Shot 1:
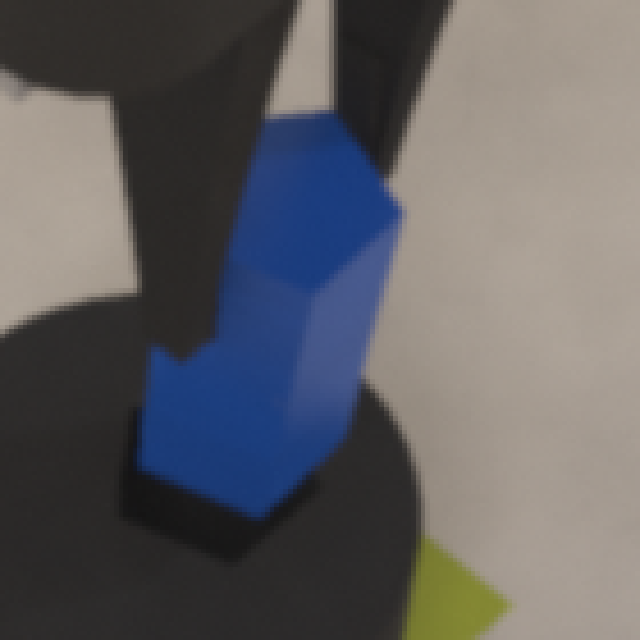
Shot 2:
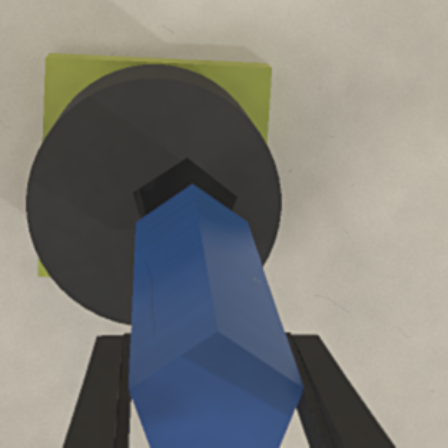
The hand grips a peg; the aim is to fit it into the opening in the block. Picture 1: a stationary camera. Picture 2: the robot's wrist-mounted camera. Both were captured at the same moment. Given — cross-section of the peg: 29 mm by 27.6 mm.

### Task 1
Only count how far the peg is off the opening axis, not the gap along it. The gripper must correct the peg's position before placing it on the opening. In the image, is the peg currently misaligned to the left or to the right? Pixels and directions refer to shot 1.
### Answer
To the right
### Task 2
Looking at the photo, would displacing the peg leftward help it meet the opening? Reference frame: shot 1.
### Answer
Yes
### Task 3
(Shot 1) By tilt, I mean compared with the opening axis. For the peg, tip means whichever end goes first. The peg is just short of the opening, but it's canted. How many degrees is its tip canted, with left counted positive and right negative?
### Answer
+3.7°
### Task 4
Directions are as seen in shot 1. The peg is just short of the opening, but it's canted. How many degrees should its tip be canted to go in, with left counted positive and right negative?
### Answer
-3.7°
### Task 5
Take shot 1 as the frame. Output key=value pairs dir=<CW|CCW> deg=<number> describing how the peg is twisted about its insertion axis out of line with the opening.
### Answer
dir=CCW deg=2.5
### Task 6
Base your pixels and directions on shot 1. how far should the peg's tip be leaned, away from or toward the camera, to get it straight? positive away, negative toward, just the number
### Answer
-2.5°
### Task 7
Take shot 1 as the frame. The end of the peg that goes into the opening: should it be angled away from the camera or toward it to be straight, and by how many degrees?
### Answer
Toward the camera, 2.5°
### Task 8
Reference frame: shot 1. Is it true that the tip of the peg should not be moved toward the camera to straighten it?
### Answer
No
